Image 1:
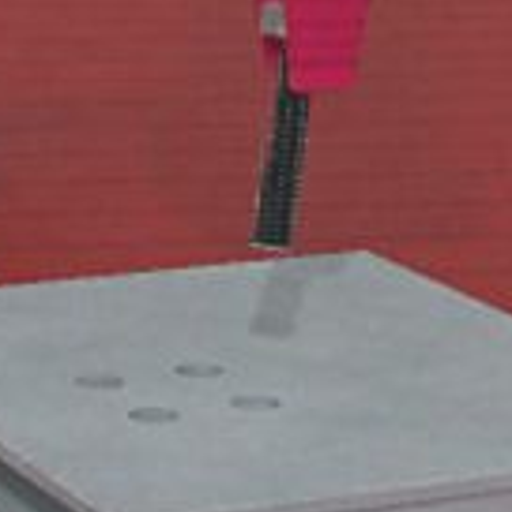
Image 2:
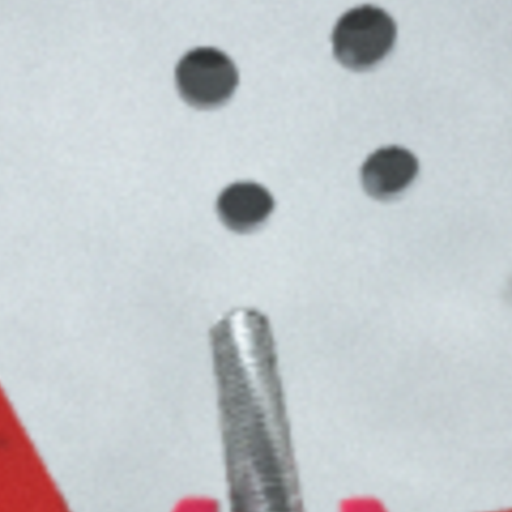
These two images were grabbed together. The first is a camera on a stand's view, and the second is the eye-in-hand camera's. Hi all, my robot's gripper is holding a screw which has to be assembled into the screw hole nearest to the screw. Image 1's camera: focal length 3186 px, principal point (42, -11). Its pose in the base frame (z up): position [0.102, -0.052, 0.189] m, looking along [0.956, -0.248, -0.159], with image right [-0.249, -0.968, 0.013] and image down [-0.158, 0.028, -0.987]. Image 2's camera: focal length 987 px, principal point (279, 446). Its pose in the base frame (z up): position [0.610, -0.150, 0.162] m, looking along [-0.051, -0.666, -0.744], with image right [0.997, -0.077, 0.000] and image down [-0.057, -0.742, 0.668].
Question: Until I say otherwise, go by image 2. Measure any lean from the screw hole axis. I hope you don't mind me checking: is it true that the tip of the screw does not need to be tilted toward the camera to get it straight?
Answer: Yes

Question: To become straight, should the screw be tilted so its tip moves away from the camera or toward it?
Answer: It should be tilted so its tip moves away from the camera.

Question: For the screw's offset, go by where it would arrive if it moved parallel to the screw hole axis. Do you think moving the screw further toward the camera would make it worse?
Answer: No

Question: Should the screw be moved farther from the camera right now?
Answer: No

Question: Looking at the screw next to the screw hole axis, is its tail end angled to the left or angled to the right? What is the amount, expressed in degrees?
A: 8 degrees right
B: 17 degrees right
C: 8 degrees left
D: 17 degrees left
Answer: A

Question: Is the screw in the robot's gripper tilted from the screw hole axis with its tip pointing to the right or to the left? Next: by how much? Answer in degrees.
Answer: left, 8 degrees
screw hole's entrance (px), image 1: (255, 402)
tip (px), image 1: (271, 248)
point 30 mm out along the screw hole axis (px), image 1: (260, 232)
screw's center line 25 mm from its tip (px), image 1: (292, 102)
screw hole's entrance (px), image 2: (245, 208)
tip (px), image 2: (240, 327)
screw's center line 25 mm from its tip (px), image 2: (263, 485)
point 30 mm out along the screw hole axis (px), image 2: (239, 328)
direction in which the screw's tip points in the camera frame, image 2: [-0.13, -0.77, 0.63]
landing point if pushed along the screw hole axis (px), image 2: (245, 220)
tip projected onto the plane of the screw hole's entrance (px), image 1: (267, 402)
